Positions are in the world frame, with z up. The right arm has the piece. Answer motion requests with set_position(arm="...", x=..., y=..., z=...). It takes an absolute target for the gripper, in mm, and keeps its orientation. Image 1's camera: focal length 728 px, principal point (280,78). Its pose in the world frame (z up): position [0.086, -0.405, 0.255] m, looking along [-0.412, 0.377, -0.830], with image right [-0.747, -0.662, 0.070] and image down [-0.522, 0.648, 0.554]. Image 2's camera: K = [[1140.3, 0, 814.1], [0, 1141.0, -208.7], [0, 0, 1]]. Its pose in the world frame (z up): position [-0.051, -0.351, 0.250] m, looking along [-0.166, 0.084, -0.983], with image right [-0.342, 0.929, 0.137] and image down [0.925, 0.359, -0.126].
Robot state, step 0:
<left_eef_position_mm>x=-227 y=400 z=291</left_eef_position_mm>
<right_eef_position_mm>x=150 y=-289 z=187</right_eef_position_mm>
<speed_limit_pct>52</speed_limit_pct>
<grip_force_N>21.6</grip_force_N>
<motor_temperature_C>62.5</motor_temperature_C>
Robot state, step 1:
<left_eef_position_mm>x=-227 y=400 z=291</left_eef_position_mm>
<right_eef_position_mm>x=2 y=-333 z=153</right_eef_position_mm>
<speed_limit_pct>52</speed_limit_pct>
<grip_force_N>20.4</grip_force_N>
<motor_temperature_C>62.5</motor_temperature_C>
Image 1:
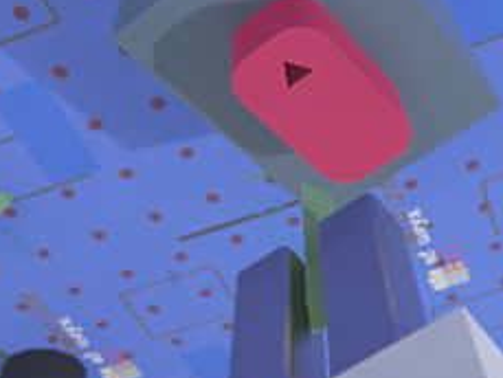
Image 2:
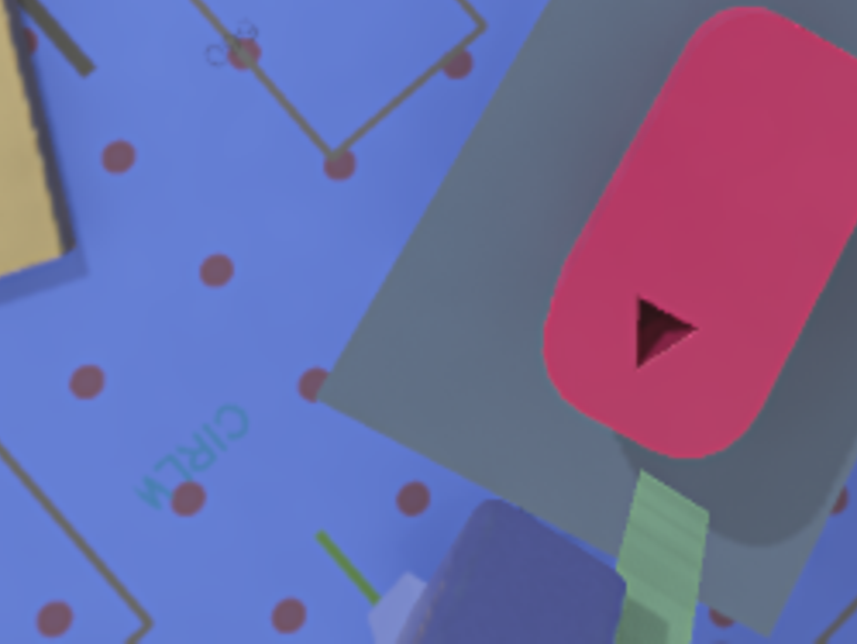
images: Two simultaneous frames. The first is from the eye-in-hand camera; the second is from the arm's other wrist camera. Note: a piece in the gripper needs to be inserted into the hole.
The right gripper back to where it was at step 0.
set_position(arm="right", x=150, y=-289, z=187)
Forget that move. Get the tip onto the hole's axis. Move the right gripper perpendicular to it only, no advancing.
set_position(arm="right", x=2, y=-333, z=153)
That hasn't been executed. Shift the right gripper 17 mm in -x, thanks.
set_position(arm="right", x=-15, y=-333, z=153)
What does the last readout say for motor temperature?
62.5 C
